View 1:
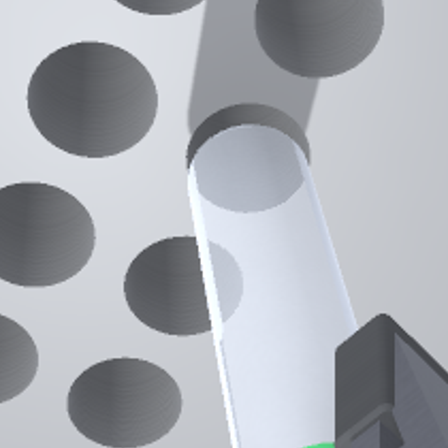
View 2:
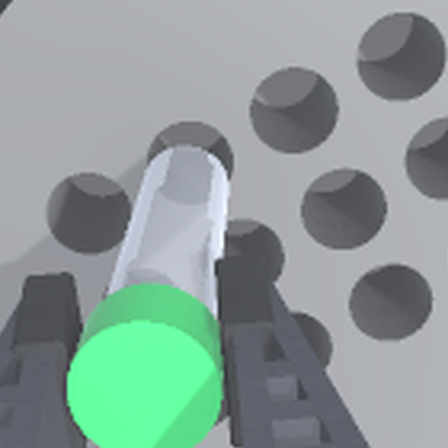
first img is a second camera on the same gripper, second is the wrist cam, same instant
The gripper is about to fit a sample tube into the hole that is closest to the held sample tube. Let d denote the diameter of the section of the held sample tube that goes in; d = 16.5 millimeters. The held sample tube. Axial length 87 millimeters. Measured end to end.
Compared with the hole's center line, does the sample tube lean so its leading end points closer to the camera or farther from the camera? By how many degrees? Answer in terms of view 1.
Farther, 2°
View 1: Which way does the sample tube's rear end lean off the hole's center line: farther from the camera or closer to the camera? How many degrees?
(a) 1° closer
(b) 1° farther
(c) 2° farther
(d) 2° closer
d
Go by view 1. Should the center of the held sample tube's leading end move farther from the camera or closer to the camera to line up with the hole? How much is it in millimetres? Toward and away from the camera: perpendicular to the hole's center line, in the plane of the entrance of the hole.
Farther, 2.1 mm
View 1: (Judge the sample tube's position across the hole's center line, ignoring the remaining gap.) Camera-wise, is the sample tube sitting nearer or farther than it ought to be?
nearer
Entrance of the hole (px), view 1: (248, 159)
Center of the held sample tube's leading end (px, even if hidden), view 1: (248, 176)
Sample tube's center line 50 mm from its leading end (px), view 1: (297, 383)
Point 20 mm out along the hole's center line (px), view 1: (258, 234)
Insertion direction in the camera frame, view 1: [-0.13, -0.58, 0.80]
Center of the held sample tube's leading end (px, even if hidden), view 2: (186, 185)
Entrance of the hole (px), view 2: (190, 163)
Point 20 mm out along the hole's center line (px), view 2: (190, 194)
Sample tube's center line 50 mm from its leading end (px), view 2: (166, 282)
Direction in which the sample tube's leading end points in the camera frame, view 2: [0.06, -0.35, 0.94]
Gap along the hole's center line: 8.4 mm
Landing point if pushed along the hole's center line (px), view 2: (186, 172)
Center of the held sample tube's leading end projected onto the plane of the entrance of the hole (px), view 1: (244, 146)
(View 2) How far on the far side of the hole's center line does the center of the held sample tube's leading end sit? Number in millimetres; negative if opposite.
1.9
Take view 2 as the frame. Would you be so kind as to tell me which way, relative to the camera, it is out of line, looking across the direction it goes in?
Away from the camera
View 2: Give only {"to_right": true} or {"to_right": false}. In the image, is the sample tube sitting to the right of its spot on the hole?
{"to_right": false}
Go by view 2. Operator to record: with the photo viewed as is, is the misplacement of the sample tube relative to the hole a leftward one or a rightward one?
Leftward
